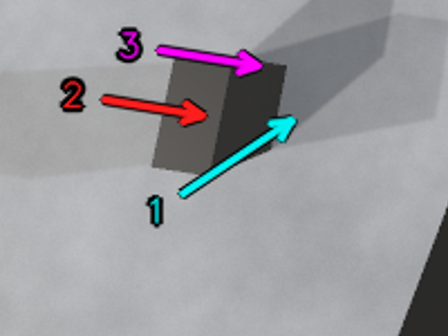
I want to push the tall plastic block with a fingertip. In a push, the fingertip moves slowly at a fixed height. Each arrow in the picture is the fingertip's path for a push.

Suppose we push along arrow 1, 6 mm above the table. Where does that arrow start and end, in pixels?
From (182, 193) to (291, 121)

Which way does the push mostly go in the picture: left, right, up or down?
right

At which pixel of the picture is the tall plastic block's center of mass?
(227, 109)

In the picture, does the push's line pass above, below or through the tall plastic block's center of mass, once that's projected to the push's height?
Below it

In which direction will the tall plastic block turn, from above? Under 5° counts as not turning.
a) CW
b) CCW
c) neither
b
